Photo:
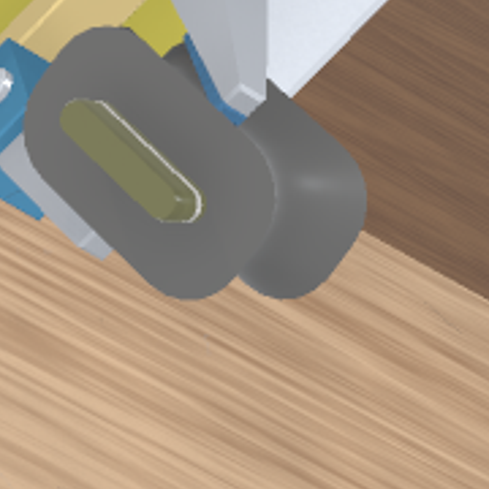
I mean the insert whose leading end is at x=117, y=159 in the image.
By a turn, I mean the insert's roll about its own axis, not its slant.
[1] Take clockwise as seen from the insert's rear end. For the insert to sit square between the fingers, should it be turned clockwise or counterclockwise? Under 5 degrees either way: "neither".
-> Counterclockwise

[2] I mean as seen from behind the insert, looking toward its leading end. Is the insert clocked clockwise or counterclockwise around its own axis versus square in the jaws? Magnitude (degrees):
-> 9.2 degrees clockwise

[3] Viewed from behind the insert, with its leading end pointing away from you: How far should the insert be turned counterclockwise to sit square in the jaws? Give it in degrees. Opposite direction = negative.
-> +9.2
